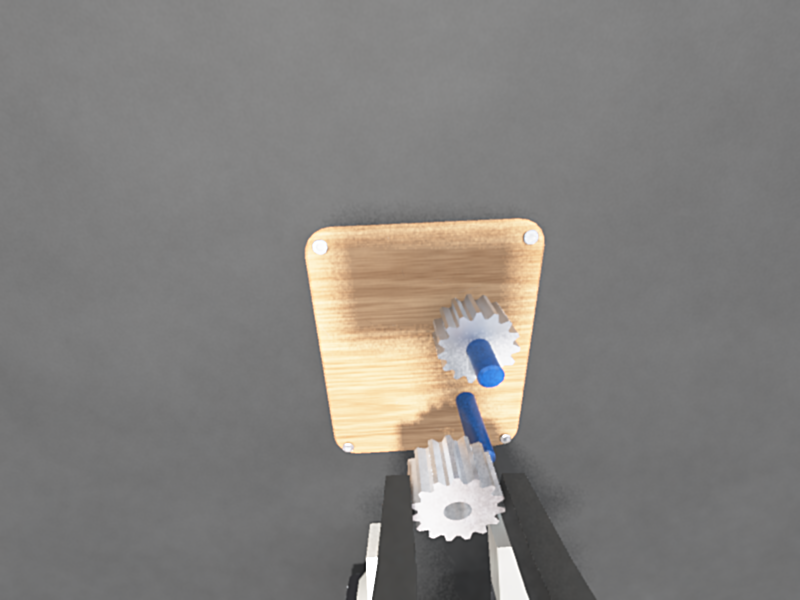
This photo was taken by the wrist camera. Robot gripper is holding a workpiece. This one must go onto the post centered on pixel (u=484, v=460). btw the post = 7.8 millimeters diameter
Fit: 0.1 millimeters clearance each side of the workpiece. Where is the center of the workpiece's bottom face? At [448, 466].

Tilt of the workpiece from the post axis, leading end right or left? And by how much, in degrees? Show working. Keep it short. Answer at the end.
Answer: Leading end at [448, 466]
10 mm back along its center line: [454, 496]
If it were straight, that would be at [454, 496]
The difference has a component of 0.0 px right
At about 3.49 px/mm, that's 0.0 / 3.49 = 0.0 mm
Its tail end leans asin(0.0 / 10) = 0° that way
=> 0°

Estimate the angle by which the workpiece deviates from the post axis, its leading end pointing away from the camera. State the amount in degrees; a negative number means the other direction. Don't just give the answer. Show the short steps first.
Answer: If it were straight, the workpiece would be seen about 52° from end-on
It's seen about 52° from end-on
Its tail end leans 52 - 52 = 0°
=> 0
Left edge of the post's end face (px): [474, 462]
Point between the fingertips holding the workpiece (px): [454, 488]
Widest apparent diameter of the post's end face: 20 px
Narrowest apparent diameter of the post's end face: 14 px
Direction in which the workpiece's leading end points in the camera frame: [-0.03, -0.42, 0.91]
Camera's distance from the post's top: 12.1 cm
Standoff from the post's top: 1.5 mm
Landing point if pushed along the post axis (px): [448, 462]
